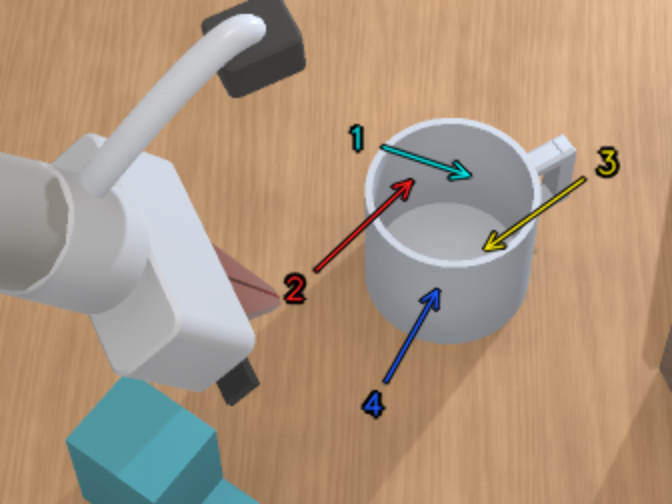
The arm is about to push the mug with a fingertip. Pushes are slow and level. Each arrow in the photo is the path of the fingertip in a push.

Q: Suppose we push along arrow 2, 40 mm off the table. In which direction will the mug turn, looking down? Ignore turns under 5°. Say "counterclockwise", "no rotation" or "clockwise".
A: clockwise
